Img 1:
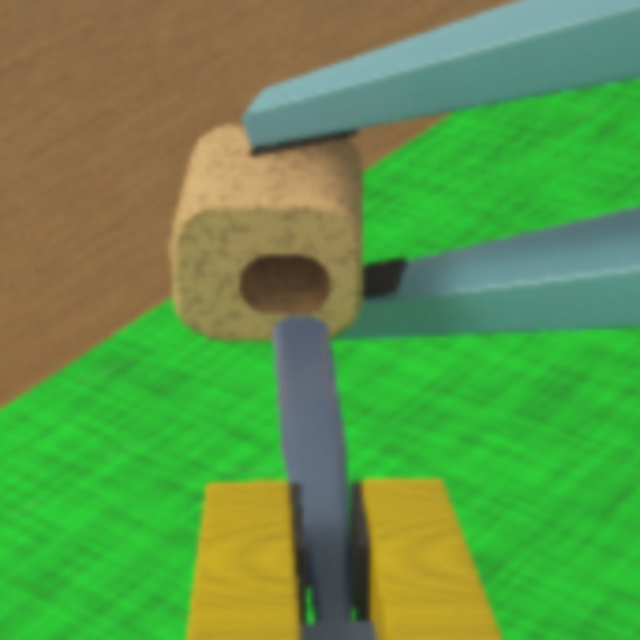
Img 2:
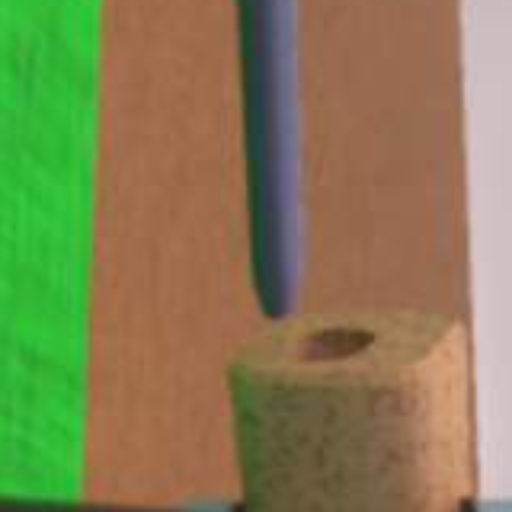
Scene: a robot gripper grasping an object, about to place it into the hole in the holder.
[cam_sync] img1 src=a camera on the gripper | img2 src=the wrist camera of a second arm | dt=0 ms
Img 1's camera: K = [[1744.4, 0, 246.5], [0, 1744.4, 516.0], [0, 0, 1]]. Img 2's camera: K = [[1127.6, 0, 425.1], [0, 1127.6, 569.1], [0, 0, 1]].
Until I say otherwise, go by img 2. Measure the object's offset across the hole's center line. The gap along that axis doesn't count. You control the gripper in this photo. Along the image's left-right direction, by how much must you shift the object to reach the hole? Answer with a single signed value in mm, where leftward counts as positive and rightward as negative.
-4.9 mm
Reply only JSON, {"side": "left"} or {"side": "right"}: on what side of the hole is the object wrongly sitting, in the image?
{"side": "left"}
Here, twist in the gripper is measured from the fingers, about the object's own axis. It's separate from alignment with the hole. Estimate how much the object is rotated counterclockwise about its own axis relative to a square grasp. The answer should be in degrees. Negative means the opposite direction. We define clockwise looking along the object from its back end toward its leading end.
0
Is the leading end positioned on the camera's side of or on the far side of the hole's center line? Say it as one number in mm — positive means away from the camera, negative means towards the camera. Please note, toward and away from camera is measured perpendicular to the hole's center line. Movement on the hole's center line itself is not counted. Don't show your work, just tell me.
-0.6
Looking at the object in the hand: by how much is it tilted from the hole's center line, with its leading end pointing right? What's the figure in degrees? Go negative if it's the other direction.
-3
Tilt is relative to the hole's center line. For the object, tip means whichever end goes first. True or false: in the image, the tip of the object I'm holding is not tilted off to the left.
False
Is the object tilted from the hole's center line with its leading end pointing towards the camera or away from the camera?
Away
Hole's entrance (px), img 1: [285, 285]
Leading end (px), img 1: [300, 323]
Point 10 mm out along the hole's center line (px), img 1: [282, 311]
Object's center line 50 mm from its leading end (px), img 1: [315, 454]
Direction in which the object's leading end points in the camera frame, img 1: [-0.01, -0.42, 0.91]
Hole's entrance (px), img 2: [327, 344]
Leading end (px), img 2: [279, 312]
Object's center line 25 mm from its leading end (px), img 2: [268, 58]
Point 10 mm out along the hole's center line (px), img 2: [320, 251]
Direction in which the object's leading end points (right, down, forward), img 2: [-0.03, 0.86, 0.51]
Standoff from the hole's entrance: 4.0 mm
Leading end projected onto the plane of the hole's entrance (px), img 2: [282, 349]
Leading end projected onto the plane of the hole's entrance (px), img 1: [300, 312]
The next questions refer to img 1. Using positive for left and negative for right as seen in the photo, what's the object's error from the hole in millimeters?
-2.7 mm
